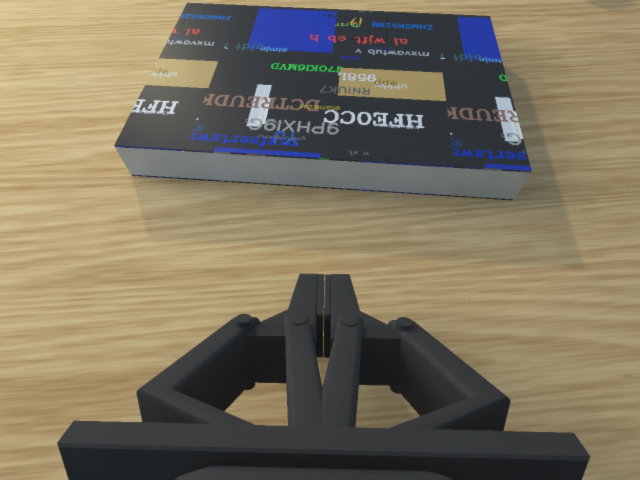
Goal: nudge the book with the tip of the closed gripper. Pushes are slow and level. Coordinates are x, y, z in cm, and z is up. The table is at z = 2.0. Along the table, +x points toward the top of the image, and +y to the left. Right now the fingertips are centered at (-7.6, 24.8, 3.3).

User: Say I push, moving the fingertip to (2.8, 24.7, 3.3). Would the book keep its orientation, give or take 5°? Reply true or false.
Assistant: true

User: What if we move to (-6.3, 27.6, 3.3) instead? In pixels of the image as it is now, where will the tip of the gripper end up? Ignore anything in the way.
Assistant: (249, 262)

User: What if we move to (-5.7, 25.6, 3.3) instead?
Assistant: (302, 249)

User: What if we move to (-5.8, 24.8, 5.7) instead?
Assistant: (324, 215)

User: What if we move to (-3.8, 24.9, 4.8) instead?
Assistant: (320, 185)

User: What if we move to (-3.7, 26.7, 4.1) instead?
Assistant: (274, 194)
